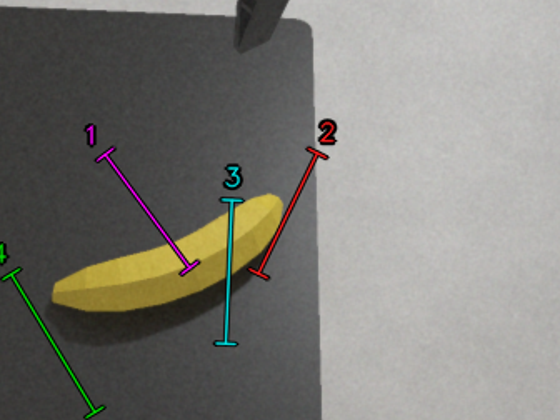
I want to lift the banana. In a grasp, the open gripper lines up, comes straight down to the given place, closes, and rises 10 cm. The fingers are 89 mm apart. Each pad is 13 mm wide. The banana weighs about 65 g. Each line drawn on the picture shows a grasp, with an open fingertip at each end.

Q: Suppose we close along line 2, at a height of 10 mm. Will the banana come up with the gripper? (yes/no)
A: no
